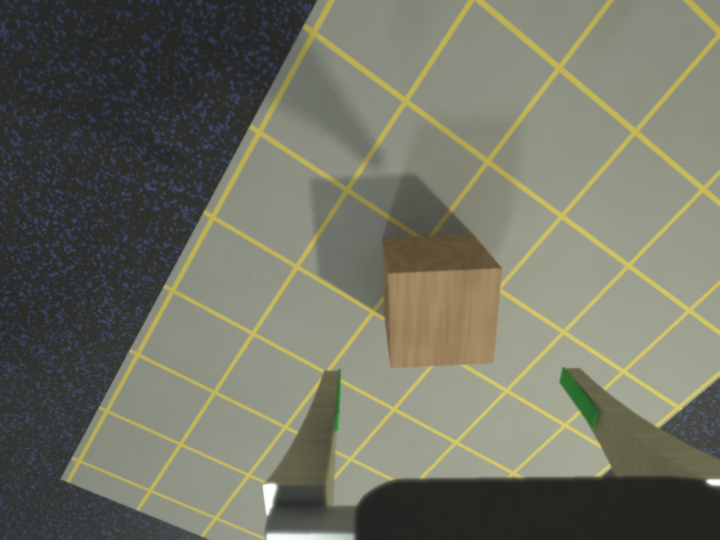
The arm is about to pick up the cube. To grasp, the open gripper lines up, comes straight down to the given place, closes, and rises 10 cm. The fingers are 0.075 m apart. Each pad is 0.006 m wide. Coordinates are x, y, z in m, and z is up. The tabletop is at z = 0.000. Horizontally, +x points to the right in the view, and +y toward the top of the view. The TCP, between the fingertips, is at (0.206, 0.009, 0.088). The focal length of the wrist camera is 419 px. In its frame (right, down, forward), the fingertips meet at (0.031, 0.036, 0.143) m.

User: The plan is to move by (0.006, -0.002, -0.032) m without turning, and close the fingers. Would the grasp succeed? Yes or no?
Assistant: No

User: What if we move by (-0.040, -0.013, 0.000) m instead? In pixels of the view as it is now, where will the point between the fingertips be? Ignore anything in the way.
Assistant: (333, 407)

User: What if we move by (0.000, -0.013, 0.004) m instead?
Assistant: (450, 414)

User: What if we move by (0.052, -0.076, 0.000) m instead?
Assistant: (560, 527)

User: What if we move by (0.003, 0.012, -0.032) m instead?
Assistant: (443, 301)

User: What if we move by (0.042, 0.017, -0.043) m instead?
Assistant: (531, 278)

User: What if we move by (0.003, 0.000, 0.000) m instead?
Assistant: (460, 375)

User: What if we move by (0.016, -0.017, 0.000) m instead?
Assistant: (492, 415)
